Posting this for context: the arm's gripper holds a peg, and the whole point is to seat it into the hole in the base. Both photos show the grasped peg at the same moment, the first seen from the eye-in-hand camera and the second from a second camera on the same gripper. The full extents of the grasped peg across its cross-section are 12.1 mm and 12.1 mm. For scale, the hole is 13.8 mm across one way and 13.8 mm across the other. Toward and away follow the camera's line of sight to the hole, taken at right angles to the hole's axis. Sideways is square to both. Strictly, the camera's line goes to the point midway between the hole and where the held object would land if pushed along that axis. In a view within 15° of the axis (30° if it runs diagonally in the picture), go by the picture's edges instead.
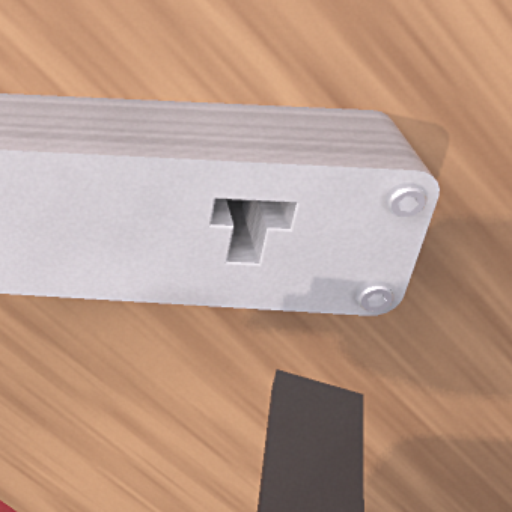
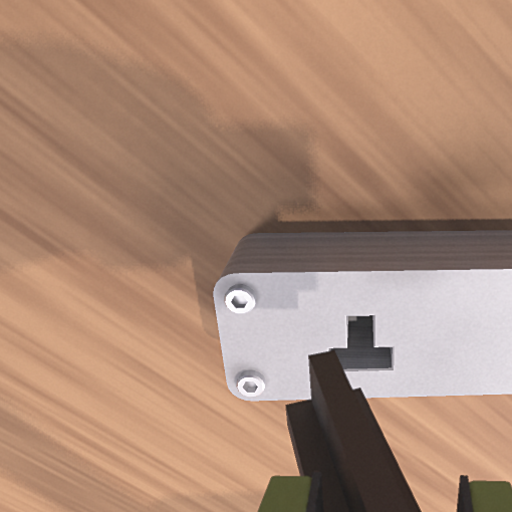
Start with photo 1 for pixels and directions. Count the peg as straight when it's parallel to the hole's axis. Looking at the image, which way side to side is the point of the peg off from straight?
Right

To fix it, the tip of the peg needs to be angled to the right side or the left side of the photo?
It needs to be angled to the left side.

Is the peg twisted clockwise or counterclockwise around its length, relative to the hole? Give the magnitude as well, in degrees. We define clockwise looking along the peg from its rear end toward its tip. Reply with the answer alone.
0°

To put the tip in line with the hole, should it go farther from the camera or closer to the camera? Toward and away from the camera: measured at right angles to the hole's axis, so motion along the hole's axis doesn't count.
closer

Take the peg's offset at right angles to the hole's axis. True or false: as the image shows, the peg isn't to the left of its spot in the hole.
True

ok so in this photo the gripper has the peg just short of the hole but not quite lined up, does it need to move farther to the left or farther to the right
farther to the left

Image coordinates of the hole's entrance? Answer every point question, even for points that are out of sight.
[249, 233]

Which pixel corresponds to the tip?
[310, 407]

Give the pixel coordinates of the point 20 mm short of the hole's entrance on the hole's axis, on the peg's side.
[275, 316]

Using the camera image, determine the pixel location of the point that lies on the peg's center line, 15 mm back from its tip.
[305, 496]

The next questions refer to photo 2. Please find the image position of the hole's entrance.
[360, 343]

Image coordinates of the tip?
[323, 385]

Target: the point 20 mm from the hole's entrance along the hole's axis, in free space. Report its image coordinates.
[360, 410]

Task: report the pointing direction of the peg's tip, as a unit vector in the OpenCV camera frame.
[-0.34, -0.35, 0.87]

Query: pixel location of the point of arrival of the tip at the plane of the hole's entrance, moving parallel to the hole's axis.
[331, 297]

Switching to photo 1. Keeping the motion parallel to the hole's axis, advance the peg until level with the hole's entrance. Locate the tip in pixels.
[270, 285]

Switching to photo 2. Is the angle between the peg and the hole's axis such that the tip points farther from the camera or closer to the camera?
farther

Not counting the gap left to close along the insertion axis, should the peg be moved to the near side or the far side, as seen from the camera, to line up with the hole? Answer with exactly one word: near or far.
far

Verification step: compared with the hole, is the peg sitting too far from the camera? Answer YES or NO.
NO
